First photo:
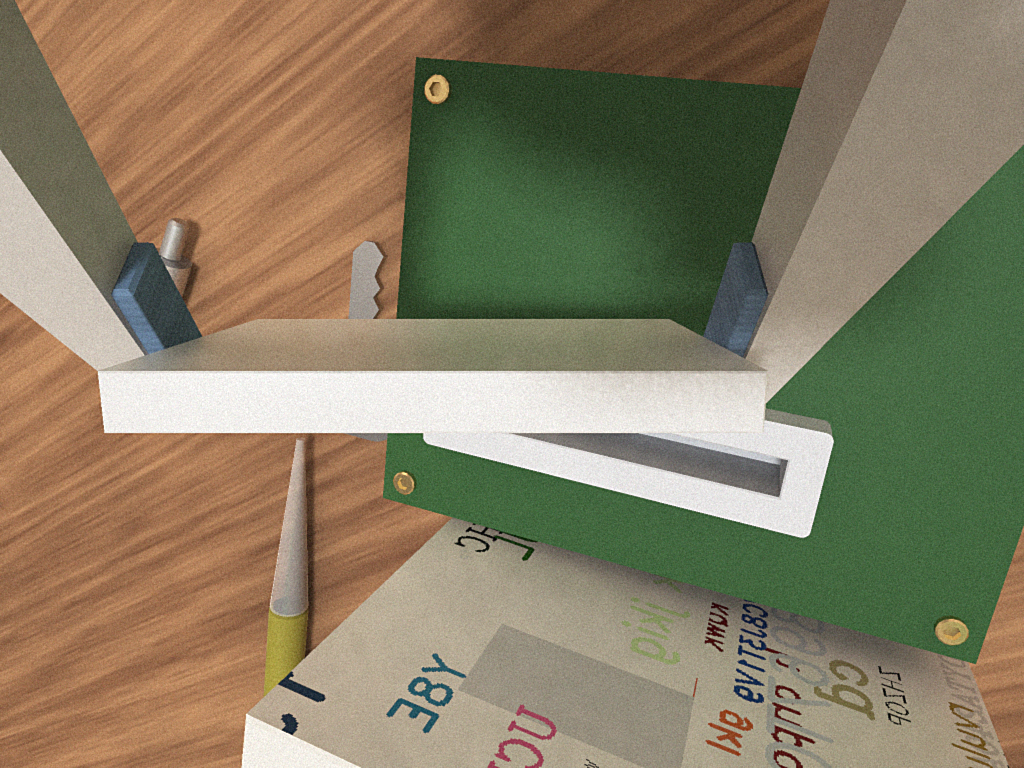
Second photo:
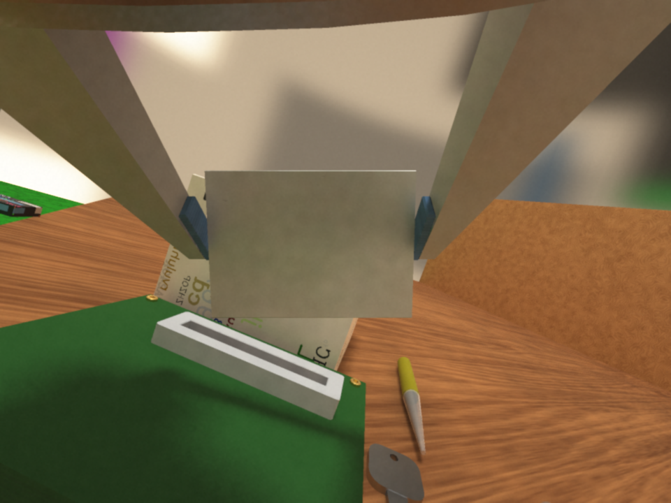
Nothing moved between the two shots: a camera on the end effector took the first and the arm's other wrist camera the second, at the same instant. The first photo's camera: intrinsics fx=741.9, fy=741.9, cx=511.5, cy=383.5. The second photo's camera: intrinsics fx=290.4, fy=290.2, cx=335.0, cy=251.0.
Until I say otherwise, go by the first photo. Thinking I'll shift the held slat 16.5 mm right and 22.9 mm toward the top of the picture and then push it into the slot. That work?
Not yet. That move goes the wrong way. Tilt the held slat's back end 20 deg left and 3 deg toward the bottom of the picture, pivoting on its leading end. Roll it 8 deg clockwise, as seen from its back end. Shift the held slat 16.5 mm right and 22.9 mm toward the bottom of the picture. Then guide it straight in.

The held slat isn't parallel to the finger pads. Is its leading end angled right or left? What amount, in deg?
0 deg
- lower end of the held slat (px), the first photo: (463, 338)
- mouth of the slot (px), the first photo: (608, 439)
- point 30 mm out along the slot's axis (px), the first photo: (564, 498)
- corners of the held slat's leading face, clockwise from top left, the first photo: (258, 318), (668, 318), (666, 357), (261, 357)
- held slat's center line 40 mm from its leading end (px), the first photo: (437, 393)
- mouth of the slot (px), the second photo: (254, 350)
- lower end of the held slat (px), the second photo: (312, 314)
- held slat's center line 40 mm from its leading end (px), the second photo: (311, 186)
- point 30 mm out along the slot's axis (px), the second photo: (279, 280)
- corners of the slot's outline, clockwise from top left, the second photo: (180, 324), (191, 319), (328, 377), (325, 385)
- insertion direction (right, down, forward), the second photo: [-0.34, 0.94, 0.06]
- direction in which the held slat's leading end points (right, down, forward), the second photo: [0.00, 0.99, 0.11]
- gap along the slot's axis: 28.5 mm
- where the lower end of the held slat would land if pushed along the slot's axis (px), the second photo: (283, 396)
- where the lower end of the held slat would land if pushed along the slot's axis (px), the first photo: (524, 311)

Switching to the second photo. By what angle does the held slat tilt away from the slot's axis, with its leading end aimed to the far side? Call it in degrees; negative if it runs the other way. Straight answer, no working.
2
